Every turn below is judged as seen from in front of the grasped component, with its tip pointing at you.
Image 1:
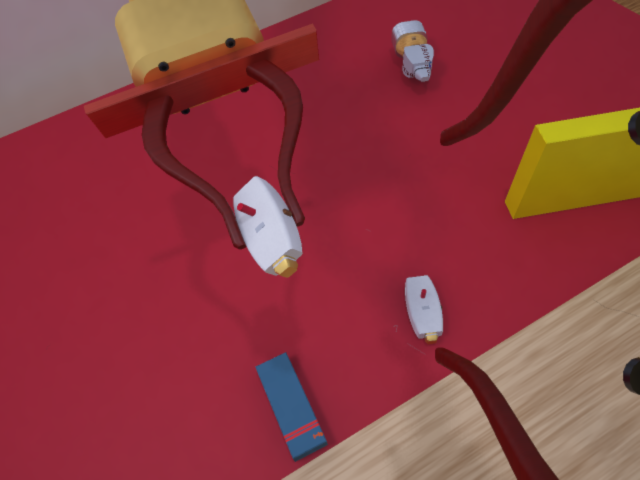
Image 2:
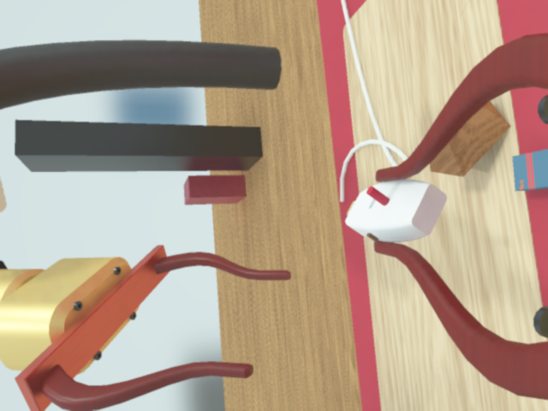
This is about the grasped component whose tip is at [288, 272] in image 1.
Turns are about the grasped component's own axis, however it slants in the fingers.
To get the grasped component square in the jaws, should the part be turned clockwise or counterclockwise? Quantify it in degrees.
30° clockwise
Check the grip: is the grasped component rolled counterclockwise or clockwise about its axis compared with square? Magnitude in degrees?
30° counterclockwise
